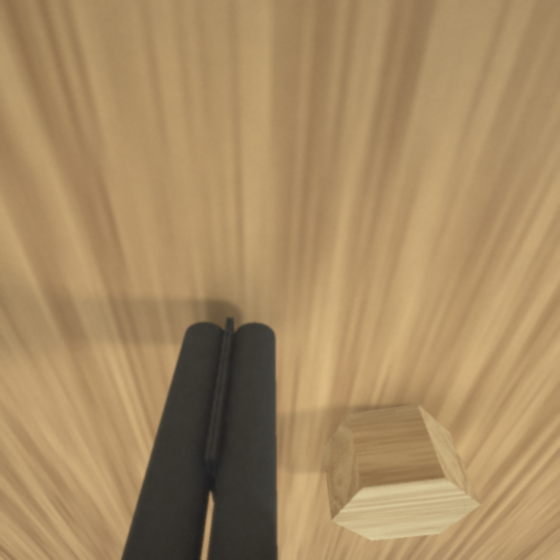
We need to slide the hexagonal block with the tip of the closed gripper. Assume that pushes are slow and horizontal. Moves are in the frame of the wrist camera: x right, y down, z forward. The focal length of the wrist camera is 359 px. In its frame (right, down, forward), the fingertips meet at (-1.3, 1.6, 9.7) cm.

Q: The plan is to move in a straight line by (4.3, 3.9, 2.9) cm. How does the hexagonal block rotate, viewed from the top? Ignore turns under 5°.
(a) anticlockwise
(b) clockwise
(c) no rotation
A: c
